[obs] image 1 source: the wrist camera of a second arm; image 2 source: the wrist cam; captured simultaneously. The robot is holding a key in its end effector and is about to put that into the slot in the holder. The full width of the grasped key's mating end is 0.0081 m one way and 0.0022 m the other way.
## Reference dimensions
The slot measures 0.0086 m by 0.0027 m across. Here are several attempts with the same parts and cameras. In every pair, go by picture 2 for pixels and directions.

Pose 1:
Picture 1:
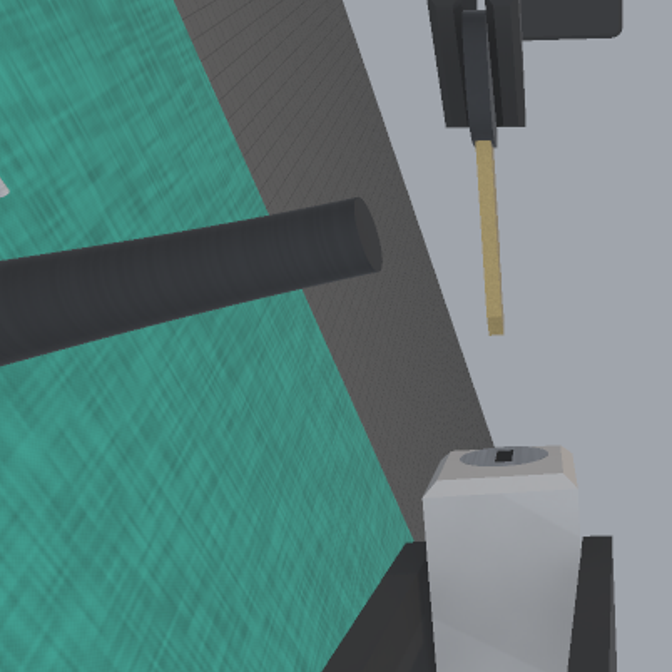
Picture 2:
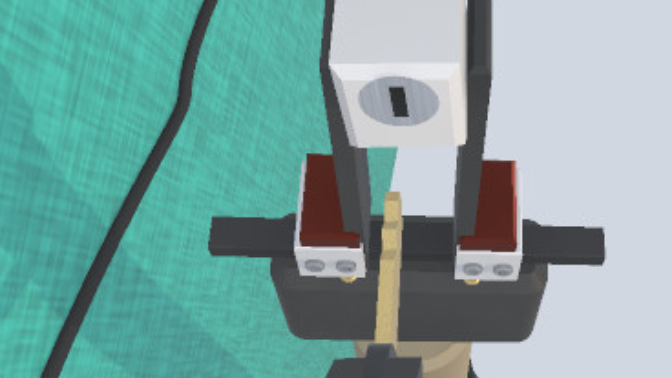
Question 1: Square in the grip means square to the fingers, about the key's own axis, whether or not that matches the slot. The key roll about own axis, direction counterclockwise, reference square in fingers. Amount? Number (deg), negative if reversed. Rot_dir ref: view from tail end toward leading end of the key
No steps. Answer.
0.0
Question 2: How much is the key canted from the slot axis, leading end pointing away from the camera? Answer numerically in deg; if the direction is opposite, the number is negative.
0.0
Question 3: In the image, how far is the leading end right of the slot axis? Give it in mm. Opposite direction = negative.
0.0
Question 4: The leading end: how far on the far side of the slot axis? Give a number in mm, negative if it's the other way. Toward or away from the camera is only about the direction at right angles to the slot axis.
0.0
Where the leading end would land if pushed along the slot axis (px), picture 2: (398, 102)

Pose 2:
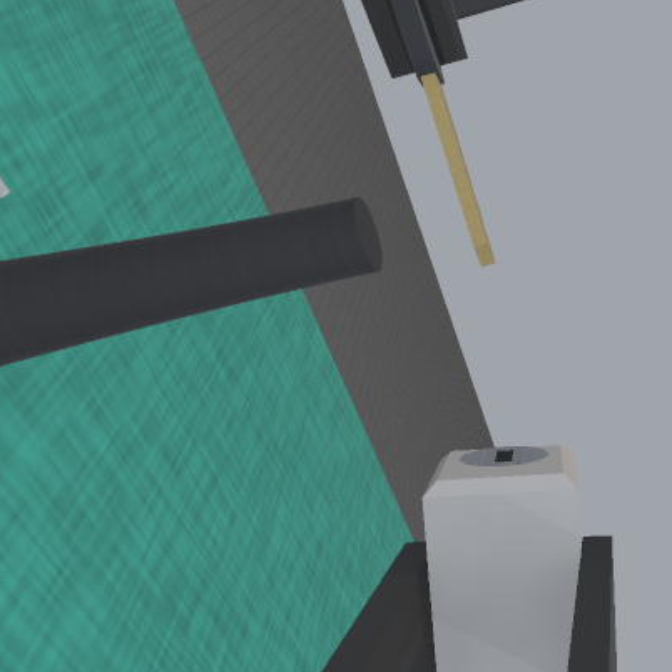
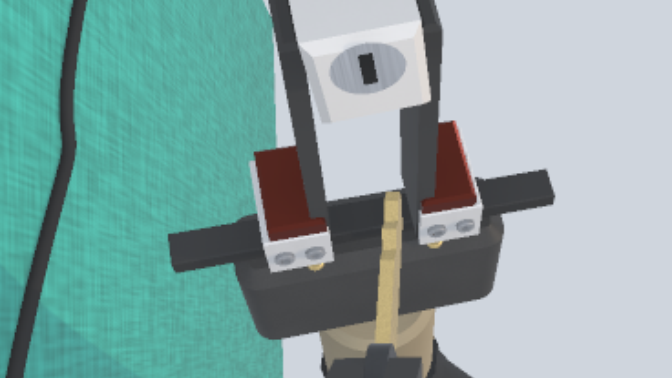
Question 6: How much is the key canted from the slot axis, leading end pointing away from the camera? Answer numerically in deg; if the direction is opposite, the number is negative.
1.3
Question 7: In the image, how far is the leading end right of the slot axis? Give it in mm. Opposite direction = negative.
-0.8
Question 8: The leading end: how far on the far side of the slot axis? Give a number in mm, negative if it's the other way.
-3.7
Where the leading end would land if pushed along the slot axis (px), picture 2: (360, 56)

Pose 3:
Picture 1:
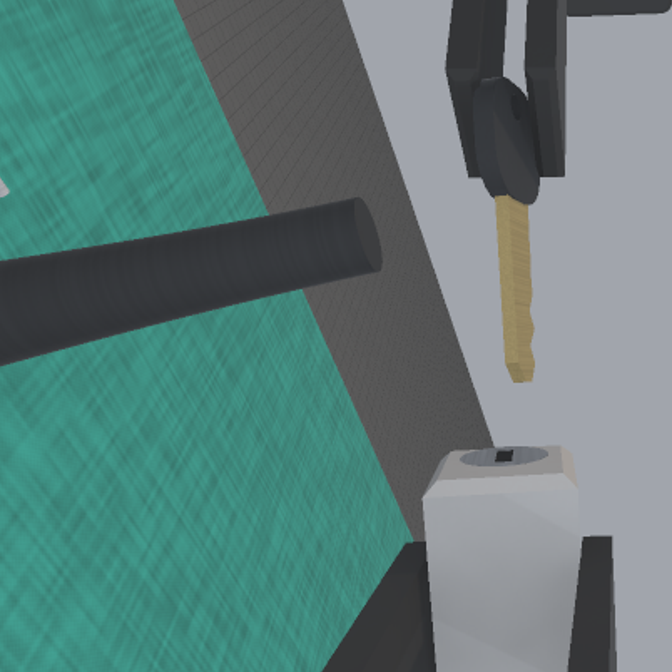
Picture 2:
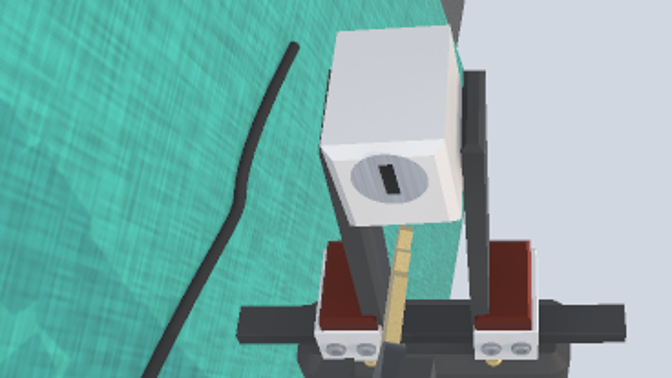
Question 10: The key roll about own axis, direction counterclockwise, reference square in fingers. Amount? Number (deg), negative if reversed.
-16.0
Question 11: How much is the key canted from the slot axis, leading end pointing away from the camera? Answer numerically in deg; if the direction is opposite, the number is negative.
8.3
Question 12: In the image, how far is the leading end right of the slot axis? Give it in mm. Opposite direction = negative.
3.5
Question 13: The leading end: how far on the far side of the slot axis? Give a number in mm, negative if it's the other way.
-1.0
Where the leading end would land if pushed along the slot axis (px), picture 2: (409, 178)

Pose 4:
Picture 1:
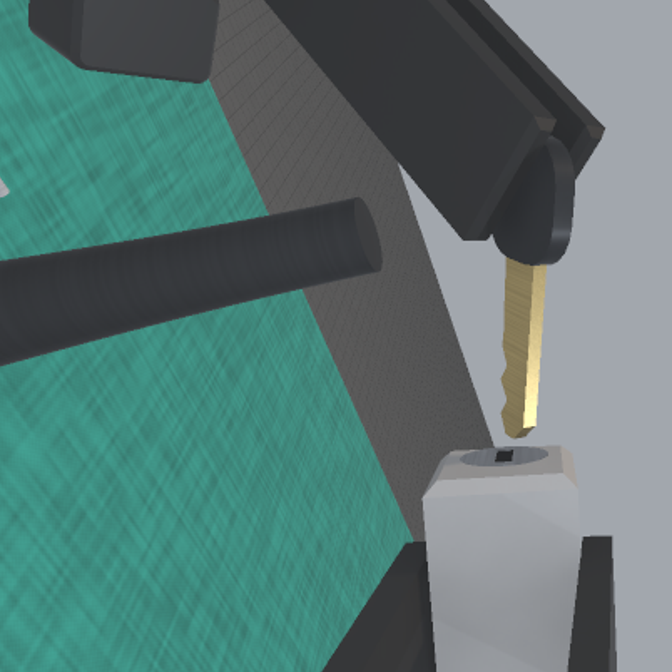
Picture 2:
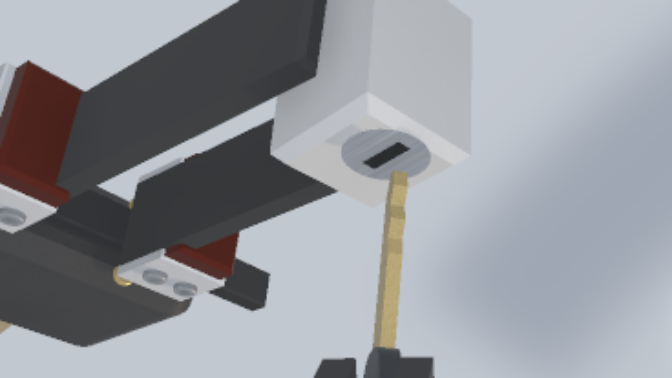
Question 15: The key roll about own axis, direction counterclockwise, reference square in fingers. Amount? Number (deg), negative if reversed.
-16.4
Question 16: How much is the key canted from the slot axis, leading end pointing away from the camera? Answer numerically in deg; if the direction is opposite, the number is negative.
-12.7
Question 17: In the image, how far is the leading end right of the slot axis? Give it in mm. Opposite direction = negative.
2.1
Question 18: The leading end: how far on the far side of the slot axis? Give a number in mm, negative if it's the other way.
0.4
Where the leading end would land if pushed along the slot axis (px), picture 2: (399, 157)
